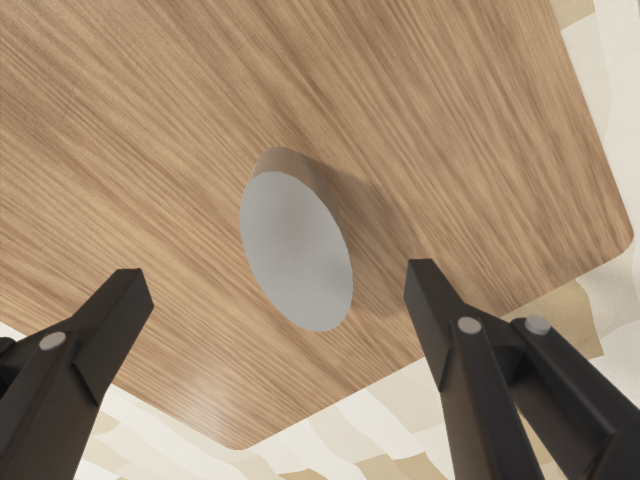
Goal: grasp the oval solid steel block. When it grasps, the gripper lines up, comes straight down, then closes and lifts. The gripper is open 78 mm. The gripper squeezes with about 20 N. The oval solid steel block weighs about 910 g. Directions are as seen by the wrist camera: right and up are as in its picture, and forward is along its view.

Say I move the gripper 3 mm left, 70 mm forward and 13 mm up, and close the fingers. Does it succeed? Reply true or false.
true

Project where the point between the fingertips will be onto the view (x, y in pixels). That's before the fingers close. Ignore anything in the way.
(289, 241)

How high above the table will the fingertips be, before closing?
18 mm

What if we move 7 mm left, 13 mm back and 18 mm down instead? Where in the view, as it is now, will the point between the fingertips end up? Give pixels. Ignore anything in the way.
(245, 356)

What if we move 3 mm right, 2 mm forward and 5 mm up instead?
(288, 267)

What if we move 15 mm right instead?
(327, 284)

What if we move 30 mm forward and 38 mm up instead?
(287, 176)

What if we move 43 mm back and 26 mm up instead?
(248, 169)

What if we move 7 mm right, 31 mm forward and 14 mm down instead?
(305, 309)

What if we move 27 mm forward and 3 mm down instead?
(286, 283)
